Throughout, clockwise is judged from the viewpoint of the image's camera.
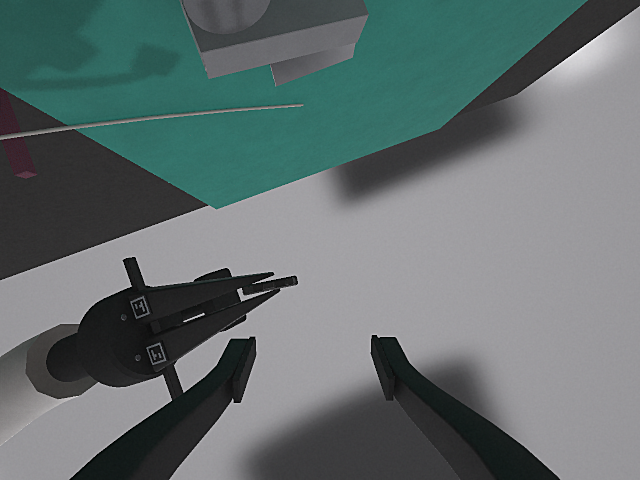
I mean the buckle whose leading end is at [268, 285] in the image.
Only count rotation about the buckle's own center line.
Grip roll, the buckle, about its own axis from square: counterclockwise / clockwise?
clockwise
